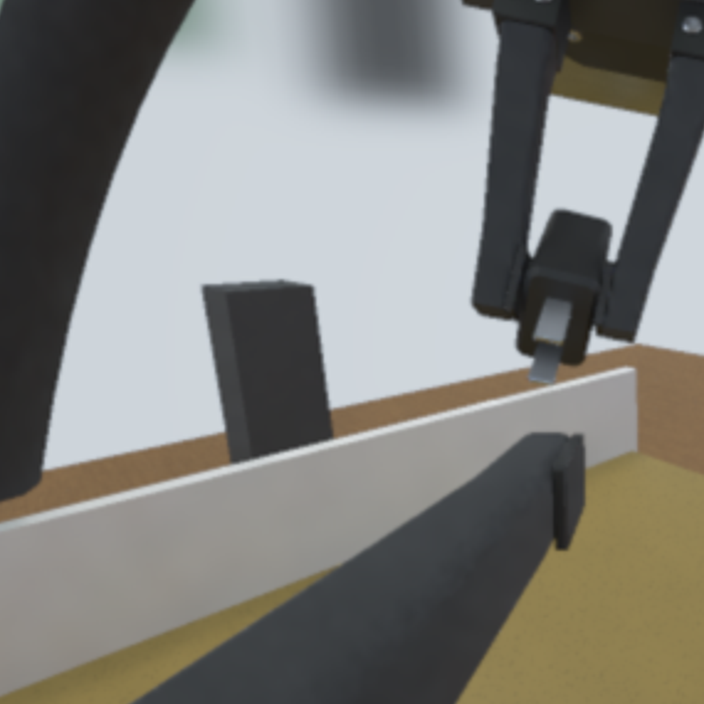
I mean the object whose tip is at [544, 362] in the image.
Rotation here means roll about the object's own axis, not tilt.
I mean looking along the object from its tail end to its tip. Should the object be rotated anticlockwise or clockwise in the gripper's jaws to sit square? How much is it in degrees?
Clockwise, 5 deg
